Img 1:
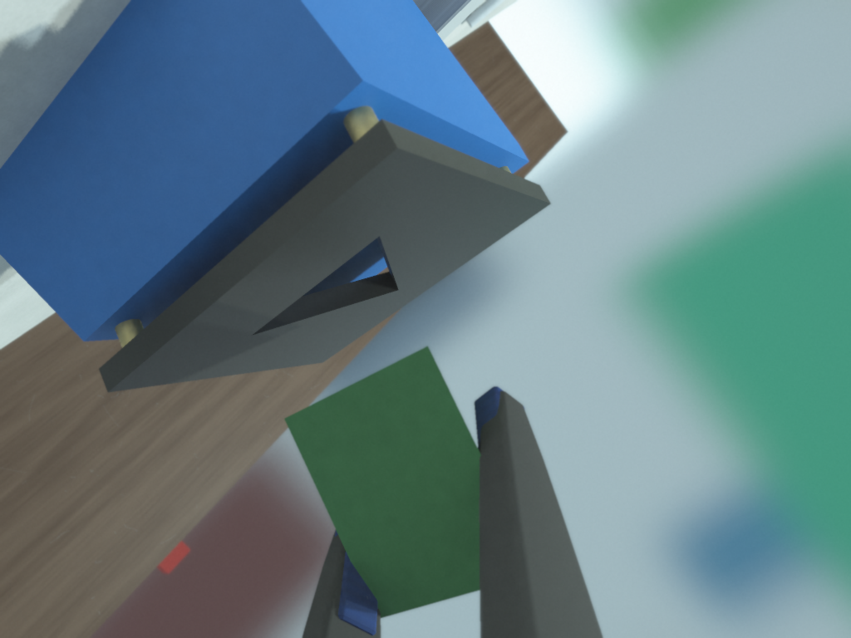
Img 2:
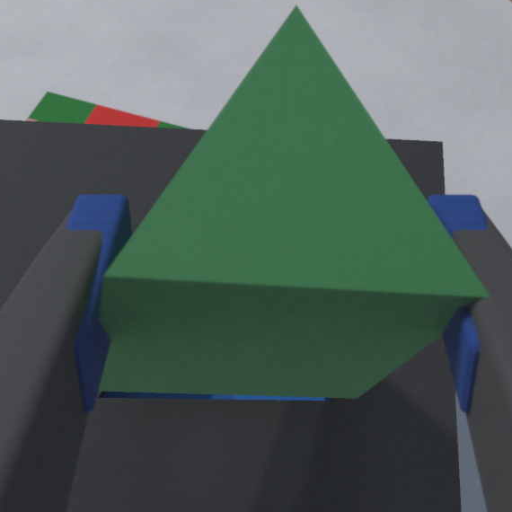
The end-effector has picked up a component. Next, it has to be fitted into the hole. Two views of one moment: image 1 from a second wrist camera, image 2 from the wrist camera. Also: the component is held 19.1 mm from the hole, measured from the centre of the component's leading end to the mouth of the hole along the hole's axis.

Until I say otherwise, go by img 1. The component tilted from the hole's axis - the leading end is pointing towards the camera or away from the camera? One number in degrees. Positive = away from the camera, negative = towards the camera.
-9
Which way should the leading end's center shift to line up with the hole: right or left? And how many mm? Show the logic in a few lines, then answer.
Leading end at (379, 372), hole at (344, 289)
Gap along the axis ≈ 19.1 mm
Pushed straight in, it lands at (338, 289)
Its miss has a component of 5.4 px left
Scale that way ≈ 4.89 px/mm
Offset = 5.4 / 4.89 = 1.1 mm
=> Right, 1.1 mm
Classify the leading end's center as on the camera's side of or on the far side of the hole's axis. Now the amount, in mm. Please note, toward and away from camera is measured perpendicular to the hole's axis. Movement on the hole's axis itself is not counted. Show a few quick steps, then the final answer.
Leading end at (379, 372), hole at (344, 289)
Gap along the axis ≈ 19.1 mm
Pushed straight in, it lands at (338, 289)
Its miss has a component of 2.0 px towards the camera
Scale that way ≈ 1.55 px/mm
Offset = 2.0 / 1.55 = 1.3 mm
=> Camera's side, 1.3 mm
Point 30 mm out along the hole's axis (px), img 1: (408, 419)
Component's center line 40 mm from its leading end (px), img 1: (468, 558)
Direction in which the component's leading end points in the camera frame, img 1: [-0.44, -0.90, 0.07]
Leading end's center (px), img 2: (228, 320)
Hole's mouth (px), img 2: (218, 332)
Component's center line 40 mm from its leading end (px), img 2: (296, 195)
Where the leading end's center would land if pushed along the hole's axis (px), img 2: (220, 342)
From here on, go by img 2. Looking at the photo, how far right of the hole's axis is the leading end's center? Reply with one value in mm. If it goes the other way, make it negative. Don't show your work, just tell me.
0.2
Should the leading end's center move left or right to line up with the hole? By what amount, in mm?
Left, 0.2 mm
